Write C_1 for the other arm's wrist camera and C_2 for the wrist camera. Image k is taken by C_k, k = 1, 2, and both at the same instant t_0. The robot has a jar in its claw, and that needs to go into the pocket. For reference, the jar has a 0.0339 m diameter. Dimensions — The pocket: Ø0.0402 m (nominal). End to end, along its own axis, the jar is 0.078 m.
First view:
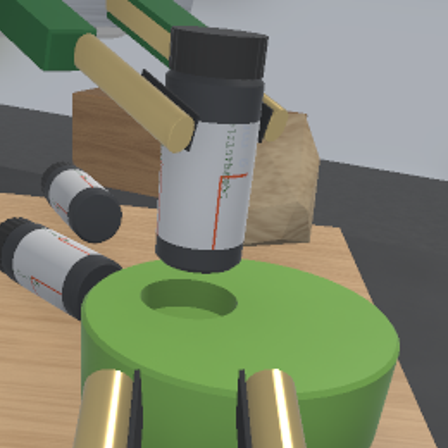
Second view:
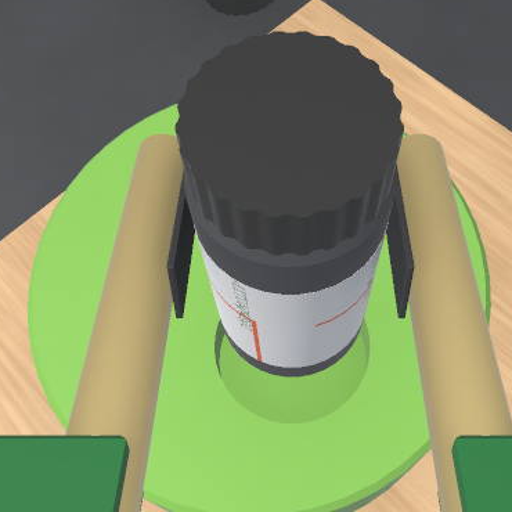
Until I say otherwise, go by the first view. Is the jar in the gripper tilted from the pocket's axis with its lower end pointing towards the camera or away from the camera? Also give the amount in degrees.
0°

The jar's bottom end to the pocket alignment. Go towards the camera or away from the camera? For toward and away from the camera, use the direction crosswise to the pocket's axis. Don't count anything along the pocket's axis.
Away

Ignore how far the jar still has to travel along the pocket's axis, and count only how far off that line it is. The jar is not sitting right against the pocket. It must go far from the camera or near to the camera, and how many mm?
Far from the camera, by 2.4 mm.

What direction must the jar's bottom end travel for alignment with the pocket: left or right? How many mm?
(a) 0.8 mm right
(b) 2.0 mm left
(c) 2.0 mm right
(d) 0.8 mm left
b

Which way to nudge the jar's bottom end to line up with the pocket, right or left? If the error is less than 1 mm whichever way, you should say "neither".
Left

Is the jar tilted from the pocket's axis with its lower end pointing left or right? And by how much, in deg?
0°
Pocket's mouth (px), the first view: [189, 297]
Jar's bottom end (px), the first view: [197, 258]
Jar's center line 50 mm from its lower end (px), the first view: [211, 122]
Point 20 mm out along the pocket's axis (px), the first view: [193, 250]
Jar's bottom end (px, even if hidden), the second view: [292, 307]
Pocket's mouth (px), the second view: [292, 342]
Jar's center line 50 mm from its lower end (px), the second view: [290, 209]
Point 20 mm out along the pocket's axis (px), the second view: [291, 317]
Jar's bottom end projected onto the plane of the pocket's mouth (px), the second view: [292, 331]
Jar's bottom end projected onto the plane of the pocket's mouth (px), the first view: [193, 300]

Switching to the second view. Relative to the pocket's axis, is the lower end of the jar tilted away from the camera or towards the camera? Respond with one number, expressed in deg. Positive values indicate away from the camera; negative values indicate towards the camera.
0

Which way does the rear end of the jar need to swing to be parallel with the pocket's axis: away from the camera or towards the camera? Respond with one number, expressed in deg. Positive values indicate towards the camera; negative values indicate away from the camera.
0
